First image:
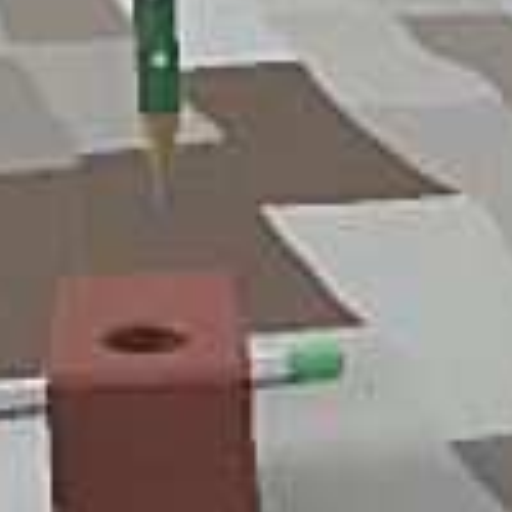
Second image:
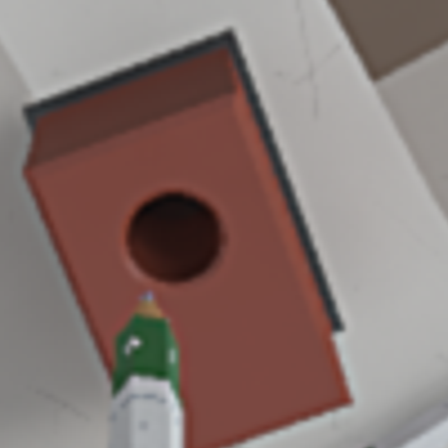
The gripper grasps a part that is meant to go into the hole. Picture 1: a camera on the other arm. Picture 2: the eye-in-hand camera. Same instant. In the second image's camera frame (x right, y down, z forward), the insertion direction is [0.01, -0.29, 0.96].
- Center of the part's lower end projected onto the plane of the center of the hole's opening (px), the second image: [147, 245]
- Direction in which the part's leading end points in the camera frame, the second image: [0.01, -0.29, 0.96]
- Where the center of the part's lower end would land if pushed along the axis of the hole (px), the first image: [169, 337]
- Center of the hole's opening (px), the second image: [173, 240]
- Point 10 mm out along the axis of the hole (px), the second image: [174, 261]
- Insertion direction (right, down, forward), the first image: [0.07, 0.93, 0.36]
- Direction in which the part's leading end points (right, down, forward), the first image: [0.07, 0.93, 0.36]
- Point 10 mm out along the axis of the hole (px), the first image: [144, 282]
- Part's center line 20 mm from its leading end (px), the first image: [159, 96]
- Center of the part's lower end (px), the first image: [164, 209]
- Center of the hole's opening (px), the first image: [147, 336]
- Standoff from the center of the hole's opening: 23 mm
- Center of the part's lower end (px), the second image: [146, 296]
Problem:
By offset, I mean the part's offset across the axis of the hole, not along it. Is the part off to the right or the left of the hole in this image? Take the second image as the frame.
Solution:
The left
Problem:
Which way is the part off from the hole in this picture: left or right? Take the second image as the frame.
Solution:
left
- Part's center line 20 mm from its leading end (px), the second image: [146, 348]
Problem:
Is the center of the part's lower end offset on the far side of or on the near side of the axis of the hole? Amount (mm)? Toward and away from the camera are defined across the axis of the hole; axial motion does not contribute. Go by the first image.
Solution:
1 mm to the near side
